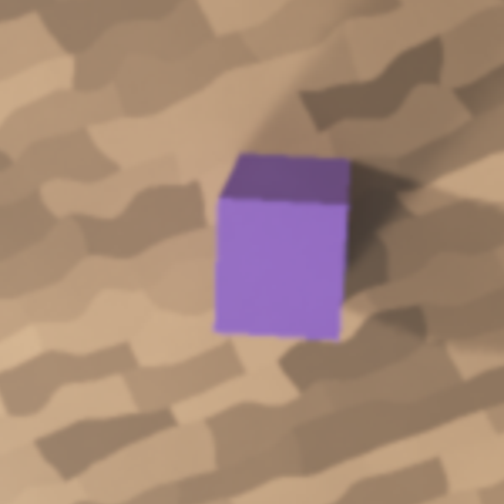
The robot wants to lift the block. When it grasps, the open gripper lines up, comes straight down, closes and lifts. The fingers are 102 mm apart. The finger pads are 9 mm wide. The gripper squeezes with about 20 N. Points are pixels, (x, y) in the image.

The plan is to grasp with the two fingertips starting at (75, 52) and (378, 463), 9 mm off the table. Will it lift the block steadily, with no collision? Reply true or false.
false
